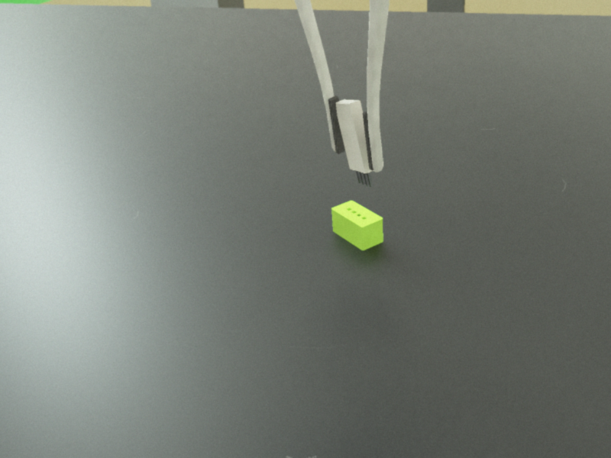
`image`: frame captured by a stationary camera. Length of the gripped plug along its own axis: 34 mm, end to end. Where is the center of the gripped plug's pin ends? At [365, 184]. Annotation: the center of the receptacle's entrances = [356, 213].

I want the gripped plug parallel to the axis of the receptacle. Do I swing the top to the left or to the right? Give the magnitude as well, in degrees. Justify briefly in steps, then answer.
Tip at [365, 184]
30 mm back along its center line: [349, 111]
If it were straight, that would be at [363, 113]
The difference has a component of 14.7 px to the left
At about 2.63 px/mm, that's 14.7 / 2.63 = 5.6 mm
Its top leans asin(5.6 / 30) = 11° that way, so its tip points to the right
=> right, 11°
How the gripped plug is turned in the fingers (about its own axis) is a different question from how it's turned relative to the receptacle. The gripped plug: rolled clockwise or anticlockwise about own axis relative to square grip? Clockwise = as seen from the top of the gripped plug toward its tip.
clockwise
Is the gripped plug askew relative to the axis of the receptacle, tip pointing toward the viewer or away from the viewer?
toward
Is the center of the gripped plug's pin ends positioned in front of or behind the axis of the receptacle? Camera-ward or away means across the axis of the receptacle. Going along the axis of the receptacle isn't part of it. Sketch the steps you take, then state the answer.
Tip at [365, 184], receptacle at [356, 213]
Gap along the axis ≈ 18.9 mm
Pushed straight in, it lands at [367, 225]
Its miss has a component of 12.5 px toward the viewer
Scale that way ≈ 1.17 px/mm
Offset = 12.5 / 1.17 = 10.7 mm
=> in front
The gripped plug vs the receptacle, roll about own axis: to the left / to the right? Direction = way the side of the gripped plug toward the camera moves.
left
